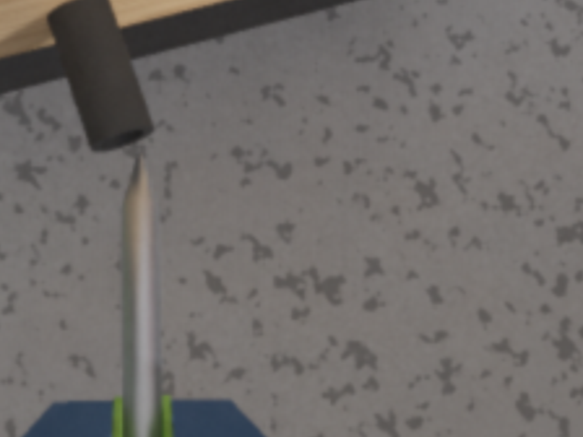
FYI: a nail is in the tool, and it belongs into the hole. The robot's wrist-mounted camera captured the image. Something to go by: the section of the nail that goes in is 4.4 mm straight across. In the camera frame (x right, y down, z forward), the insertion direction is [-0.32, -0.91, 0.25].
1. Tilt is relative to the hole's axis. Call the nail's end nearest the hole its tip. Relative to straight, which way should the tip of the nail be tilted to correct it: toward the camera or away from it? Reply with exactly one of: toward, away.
toward

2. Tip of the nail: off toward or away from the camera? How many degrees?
Away, 11°

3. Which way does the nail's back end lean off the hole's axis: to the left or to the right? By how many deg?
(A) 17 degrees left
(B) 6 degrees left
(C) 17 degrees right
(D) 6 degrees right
A

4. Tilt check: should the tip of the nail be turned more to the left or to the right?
left

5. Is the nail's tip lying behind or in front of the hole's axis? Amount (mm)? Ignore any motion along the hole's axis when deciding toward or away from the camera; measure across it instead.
behind, 3 mm

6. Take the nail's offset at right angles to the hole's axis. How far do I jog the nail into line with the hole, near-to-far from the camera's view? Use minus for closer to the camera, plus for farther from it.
-3 mm

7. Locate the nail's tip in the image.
(139, 155)

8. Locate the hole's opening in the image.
(122, 139)

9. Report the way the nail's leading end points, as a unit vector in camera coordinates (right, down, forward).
[-0.01, -0.91, 0.42]

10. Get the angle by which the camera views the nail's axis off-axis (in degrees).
67 degrees

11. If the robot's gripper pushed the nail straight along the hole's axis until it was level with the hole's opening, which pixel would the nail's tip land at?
(134, 141)
